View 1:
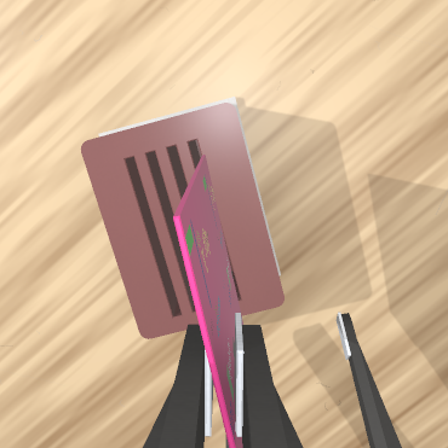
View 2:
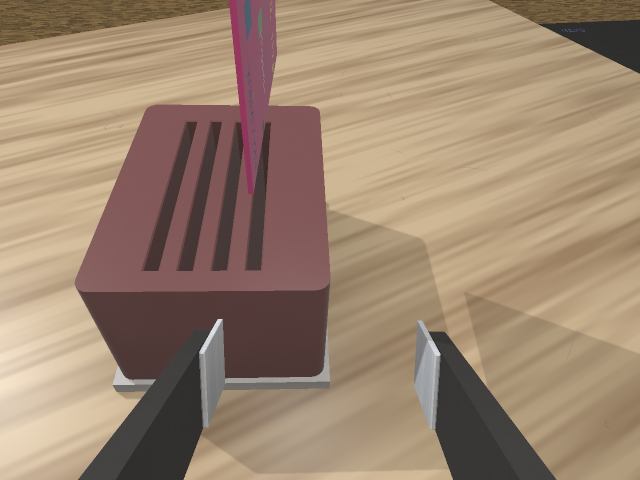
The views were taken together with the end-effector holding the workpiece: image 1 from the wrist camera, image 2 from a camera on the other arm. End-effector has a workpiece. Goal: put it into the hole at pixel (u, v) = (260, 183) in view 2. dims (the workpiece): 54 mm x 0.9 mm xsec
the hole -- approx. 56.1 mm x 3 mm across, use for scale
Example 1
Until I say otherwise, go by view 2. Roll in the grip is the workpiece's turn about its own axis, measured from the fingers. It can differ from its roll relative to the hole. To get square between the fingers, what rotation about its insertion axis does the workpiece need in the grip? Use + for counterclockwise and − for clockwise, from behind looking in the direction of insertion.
-13°

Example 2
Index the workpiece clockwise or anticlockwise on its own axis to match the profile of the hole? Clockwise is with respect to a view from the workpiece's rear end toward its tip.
Anticlockwise

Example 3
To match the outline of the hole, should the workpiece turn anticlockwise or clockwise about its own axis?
Anticlockwise

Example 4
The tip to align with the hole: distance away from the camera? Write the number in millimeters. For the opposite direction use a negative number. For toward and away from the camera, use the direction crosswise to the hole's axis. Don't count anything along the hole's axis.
+2.7

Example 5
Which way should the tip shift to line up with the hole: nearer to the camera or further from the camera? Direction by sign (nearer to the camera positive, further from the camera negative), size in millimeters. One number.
-2.7
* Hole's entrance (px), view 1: (215, 223)
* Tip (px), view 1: (224, 245)
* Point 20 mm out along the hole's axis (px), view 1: (214, 238)
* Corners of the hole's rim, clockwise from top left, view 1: (187, 142), (197, 139), (241, 300), (232, 302)
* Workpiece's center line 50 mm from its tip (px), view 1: (223, 308)
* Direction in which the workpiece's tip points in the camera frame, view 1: [0.00, -0.21, 0.98]
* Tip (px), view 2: (265, 112)
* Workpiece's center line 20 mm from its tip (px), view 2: (259, 14)
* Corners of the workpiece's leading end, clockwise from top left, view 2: (273, 57), (276, 57), (254, 189), (249, 189)
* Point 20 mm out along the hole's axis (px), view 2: (255, 111)
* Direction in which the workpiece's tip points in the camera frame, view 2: [-0.03, 0.69, 0.72]
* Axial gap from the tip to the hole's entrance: 21.5 mm
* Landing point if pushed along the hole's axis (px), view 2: (269, 189)
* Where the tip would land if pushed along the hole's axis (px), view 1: (224, 228)
